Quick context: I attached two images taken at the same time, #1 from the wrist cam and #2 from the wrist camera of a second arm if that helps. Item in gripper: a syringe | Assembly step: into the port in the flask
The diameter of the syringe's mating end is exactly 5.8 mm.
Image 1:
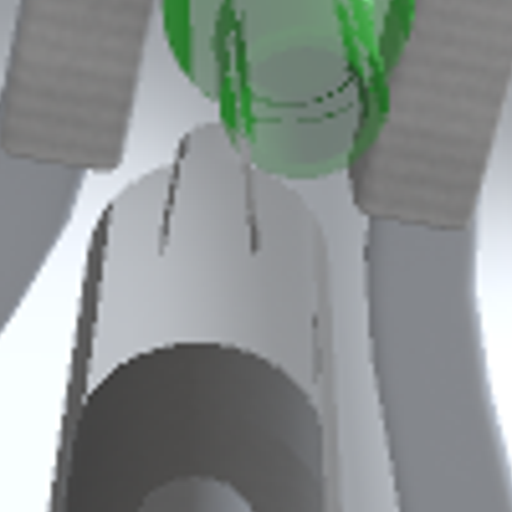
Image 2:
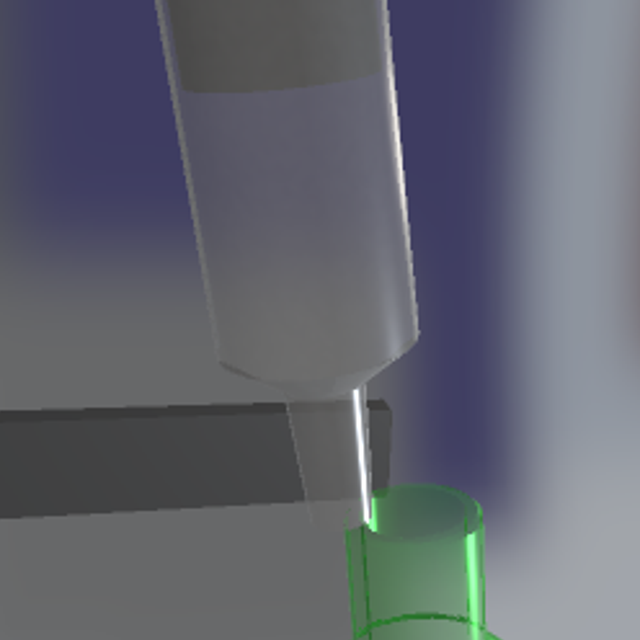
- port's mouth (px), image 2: [413, 511]
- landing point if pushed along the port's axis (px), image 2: [343, 538]
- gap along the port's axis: 2 mm
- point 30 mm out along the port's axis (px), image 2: [392, 114]
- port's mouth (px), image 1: [304, 106]
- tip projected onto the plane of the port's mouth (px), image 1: [212, 142]

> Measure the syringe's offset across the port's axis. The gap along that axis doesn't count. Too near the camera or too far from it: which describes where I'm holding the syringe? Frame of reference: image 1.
Too far from it.
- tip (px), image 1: [213, 155]
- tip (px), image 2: [341, 515]
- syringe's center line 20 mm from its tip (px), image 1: [205, 327]
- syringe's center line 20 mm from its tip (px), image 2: [306, 251]
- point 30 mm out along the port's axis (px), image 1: [345, 360]

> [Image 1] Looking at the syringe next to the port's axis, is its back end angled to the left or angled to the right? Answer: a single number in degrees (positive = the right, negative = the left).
-3

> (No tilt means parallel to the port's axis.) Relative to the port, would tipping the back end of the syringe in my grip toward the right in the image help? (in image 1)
Yes

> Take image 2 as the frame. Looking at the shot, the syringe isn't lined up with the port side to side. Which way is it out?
Left
